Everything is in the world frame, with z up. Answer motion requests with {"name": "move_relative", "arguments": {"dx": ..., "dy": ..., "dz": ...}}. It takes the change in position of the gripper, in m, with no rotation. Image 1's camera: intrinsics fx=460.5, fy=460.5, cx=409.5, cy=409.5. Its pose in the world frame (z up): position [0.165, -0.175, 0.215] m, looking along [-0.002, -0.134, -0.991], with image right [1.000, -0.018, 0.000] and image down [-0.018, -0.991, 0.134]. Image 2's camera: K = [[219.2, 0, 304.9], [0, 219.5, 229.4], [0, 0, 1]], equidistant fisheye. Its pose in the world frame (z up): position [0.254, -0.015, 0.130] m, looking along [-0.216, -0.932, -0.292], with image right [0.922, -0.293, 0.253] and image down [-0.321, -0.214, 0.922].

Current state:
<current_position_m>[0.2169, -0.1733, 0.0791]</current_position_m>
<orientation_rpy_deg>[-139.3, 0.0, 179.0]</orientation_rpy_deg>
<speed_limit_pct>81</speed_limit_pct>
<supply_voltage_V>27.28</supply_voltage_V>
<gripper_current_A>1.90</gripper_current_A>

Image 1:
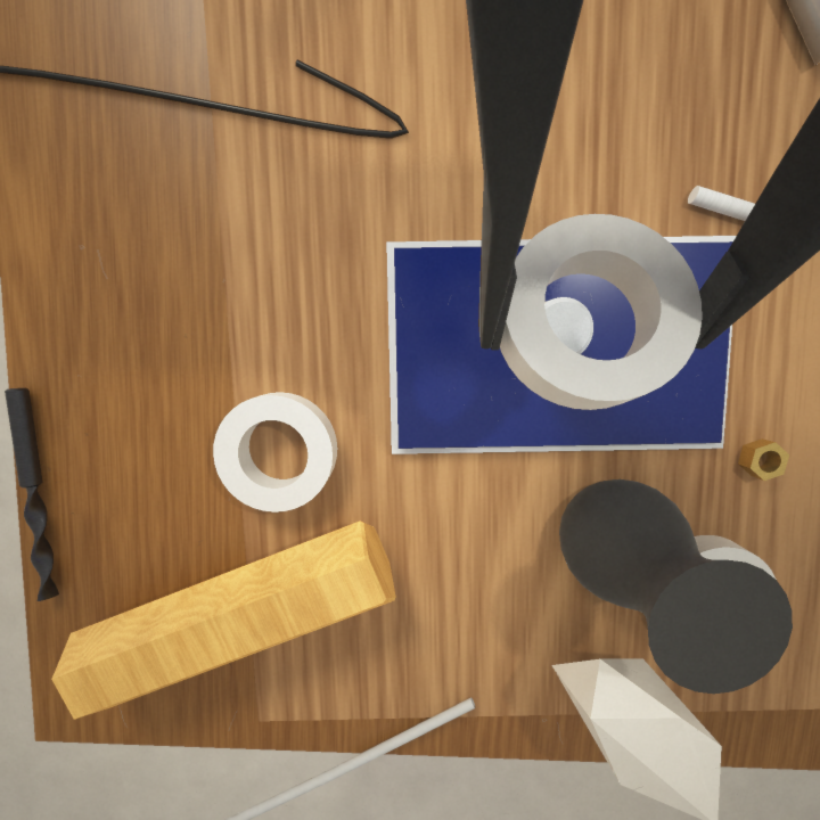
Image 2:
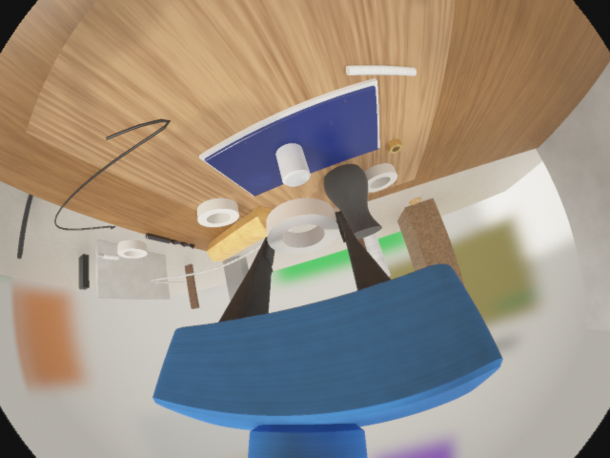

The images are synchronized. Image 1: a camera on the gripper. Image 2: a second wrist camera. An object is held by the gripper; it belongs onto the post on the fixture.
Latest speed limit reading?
81%
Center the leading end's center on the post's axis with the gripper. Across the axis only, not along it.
{"name": "move_relative", "arguments": {"dx": 0.0058, "dy": -0.0006, "dz": 0.0000}}
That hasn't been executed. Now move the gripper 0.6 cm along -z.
{"name": "move_relative", "arguments": {"dx": 0.0000, "dy": 0.0000, "dz": -0.0060}}
